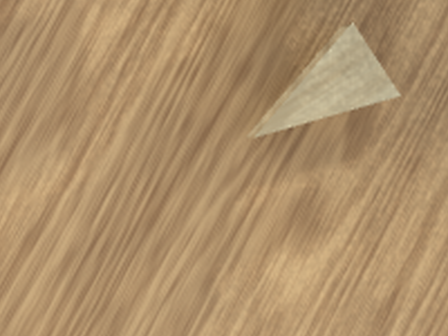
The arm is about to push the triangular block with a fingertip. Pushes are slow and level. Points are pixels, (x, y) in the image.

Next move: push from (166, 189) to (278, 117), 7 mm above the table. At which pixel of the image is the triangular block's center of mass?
(329, 86)

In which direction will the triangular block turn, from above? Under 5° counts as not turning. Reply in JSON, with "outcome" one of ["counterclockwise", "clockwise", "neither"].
{"outcome": "neither"}
